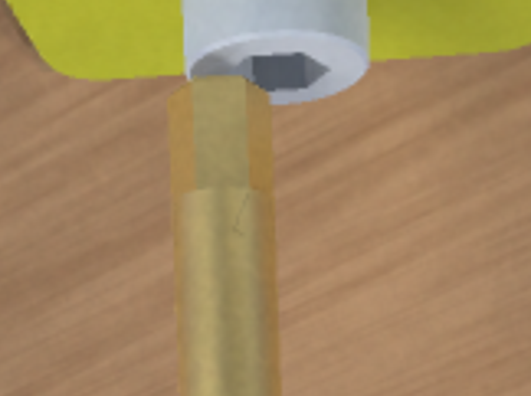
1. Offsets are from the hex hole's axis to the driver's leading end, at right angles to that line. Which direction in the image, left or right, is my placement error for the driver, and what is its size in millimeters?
Left, 5 mm
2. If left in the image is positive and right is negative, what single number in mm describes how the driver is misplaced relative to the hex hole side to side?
+5 mm
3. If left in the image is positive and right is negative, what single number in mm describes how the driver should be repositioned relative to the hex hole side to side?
-5 mm
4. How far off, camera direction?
1 mm too close to the camera.
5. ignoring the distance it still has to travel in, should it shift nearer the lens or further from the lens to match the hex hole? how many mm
further from the lens, 1 mm
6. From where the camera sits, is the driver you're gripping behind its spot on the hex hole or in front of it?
In front
